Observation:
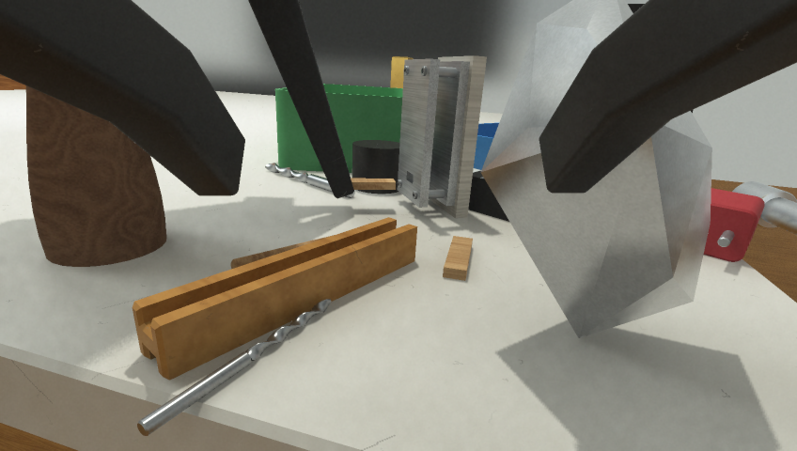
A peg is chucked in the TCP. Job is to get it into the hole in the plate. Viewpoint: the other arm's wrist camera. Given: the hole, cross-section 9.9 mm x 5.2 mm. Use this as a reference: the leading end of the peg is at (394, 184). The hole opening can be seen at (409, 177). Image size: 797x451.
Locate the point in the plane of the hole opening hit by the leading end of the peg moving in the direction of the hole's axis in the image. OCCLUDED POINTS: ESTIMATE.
(407, 183)

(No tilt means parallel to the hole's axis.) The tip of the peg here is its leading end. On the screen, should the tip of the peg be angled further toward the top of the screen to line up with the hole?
Yes

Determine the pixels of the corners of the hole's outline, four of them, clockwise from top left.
(406, 170), (413, 174), (412, 184), (406, 179)

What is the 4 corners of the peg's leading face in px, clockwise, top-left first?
(393, 178), (395, 182), (395, 190), (392, 185)

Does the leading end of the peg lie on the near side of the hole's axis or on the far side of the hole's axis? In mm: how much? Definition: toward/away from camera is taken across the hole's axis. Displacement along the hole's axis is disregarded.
Far side, 3.2 mm

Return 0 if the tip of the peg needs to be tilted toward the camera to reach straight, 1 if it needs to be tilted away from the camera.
1

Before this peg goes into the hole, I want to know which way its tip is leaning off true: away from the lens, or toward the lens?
Toward the lens

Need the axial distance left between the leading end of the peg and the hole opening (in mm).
8.3 mm

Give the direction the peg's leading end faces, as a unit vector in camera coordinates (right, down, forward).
[0.98, -0.01, 0.18]

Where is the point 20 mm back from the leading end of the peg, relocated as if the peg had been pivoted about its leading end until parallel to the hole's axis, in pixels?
(359, 185)

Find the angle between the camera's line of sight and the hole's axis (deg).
68°

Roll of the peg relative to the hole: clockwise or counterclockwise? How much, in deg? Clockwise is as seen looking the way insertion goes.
Can't tell exactly from this view: somewhere between 6° clockwise and 23° counterclockwise. I'd look again from closer, or from another side.
